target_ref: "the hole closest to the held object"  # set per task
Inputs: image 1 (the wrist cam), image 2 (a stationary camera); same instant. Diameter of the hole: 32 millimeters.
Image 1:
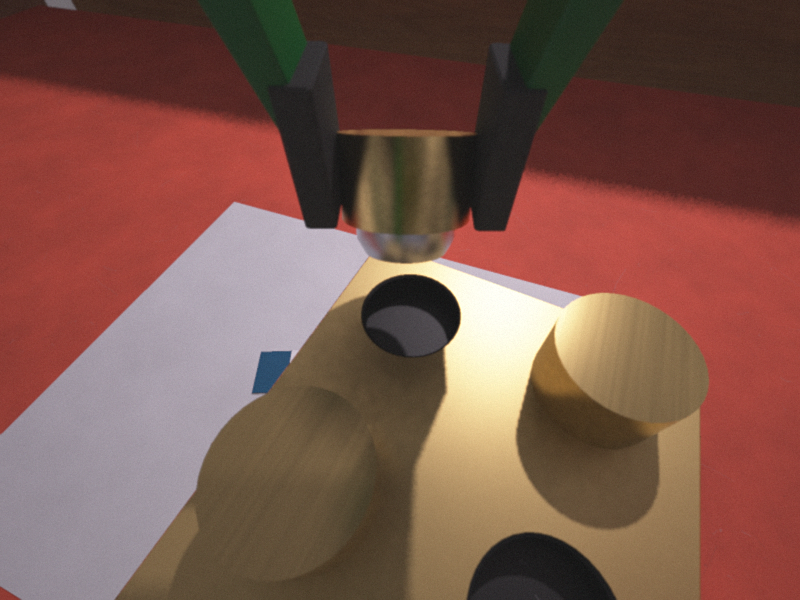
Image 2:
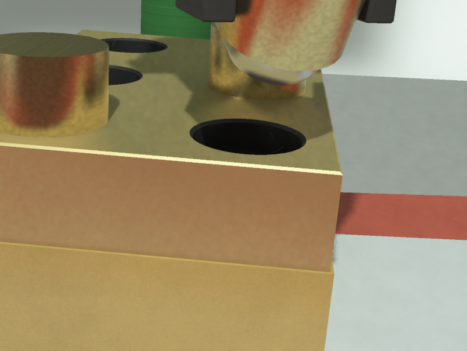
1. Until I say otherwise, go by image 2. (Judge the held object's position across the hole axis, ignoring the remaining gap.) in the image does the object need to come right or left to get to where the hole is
left

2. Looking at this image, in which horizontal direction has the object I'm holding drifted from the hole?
To the right.

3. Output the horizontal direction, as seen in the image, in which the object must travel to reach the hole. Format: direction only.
left

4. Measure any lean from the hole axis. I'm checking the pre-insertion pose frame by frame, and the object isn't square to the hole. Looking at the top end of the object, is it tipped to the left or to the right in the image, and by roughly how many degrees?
To the right, about 11°

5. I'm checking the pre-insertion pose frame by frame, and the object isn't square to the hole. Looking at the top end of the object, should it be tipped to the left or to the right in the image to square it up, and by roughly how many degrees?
To the left, about 11°

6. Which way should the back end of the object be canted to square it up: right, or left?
It should be canted left.

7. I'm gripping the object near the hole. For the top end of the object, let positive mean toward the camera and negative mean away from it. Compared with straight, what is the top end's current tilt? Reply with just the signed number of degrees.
25

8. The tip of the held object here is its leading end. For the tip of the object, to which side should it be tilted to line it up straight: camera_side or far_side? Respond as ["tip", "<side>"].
["tip", "camera_side"]

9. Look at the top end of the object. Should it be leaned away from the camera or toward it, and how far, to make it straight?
Away from the camera, 25 degrees

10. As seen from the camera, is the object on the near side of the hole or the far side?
near

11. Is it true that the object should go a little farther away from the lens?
Yes
